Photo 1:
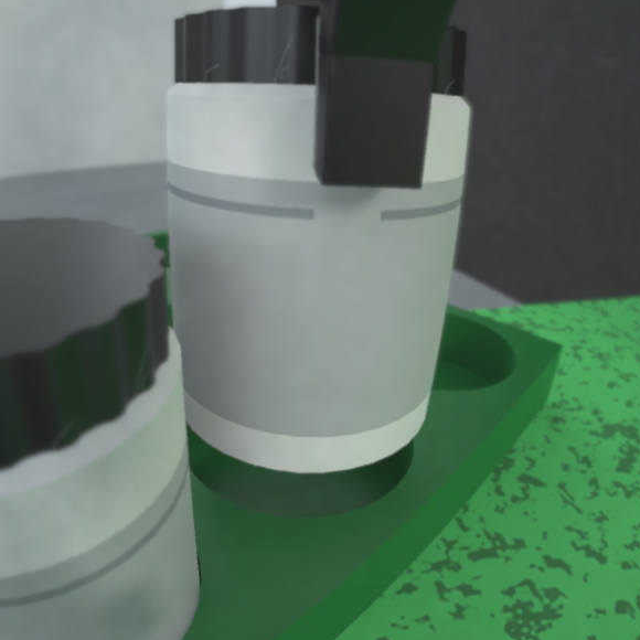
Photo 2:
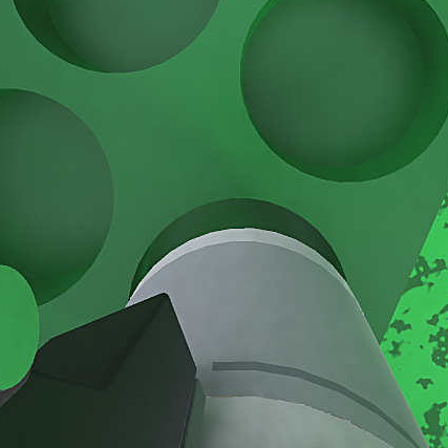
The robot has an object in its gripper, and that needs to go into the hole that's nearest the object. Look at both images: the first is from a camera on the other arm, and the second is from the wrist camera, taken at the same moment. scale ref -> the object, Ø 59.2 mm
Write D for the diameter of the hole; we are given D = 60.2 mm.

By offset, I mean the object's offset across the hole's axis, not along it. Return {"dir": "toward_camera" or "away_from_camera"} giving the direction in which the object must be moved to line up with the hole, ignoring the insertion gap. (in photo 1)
{"dir": "away_from_camera"}
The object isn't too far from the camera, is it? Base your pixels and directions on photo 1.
No, it isn't.
